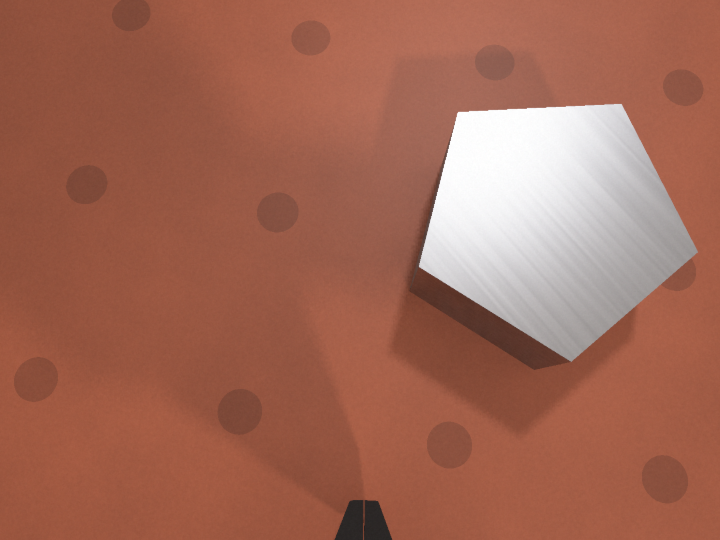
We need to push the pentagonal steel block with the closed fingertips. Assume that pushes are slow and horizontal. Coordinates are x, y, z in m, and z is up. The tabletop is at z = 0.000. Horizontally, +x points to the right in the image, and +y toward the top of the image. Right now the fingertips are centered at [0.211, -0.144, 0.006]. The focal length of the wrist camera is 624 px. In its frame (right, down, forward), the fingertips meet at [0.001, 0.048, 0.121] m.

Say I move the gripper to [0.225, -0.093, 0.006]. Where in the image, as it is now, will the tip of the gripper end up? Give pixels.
[428, 263]

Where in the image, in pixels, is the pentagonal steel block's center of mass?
[535, 233]

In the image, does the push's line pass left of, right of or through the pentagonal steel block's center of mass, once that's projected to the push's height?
Left of it

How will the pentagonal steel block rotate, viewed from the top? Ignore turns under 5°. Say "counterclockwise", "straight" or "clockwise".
clockwise

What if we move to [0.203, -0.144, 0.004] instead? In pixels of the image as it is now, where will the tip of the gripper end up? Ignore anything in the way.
[325, 515]

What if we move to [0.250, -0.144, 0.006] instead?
[564, 517]
